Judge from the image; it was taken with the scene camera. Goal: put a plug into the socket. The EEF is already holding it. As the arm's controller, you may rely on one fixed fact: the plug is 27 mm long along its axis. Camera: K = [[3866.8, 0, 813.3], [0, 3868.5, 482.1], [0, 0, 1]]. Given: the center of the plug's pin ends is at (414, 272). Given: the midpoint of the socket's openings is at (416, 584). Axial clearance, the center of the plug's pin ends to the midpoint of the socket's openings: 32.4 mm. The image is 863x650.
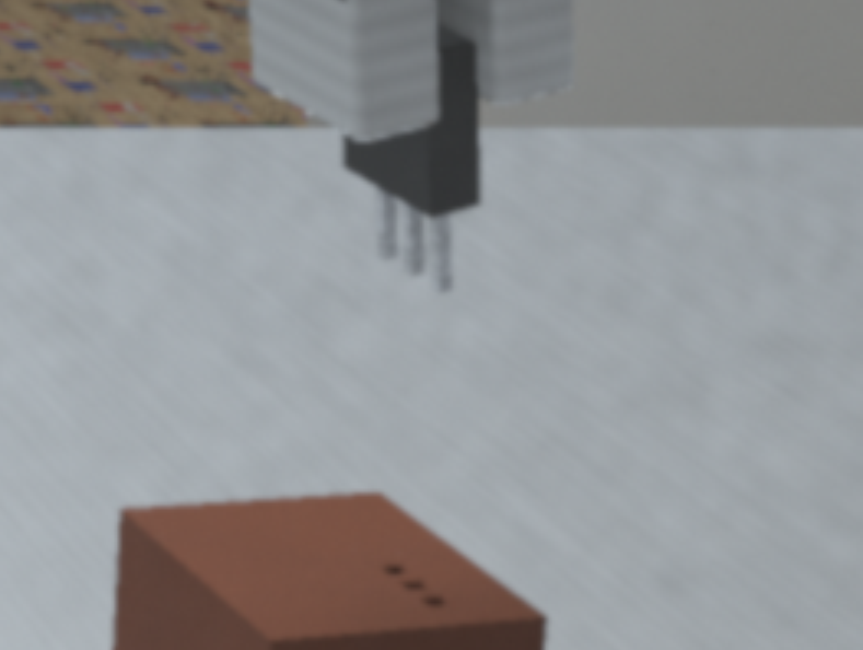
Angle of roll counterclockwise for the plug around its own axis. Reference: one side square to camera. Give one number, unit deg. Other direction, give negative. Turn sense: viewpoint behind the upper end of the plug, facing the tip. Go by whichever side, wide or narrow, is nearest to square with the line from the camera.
31.9
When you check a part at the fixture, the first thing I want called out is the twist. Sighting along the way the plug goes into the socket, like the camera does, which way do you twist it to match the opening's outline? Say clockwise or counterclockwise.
clockwise
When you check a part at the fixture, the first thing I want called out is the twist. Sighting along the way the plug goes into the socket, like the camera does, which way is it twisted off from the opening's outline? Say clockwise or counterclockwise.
counterclockwise
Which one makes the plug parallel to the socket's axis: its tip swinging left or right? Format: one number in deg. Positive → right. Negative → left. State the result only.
-5.7
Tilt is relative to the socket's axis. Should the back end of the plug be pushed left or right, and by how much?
Right, 5.7°
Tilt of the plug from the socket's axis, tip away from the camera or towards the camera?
Away
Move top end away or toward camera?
away
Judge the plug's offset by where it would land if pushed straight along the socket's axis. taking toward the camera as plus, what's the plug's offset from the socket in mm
-3.4 mm
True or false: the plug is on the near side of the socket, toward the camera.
False
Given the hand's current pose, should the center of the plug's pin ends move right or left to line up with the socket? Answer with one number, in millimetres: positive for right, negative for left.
2.5
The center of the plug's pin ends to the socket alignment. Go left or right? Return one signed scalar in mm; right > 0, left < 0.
2.5
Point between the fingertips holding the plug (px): (414, 84)
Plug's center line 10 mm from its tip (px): (411, 181)
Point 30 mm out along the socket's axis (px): (437, 305)
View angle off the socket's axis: 71.4 deg
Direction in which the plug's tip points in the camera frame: [-0.01, 0.89, 0.45]
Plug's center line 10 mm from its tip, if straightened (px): (421, 177)
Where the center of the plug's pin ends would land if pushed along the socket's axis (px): (392, 572)
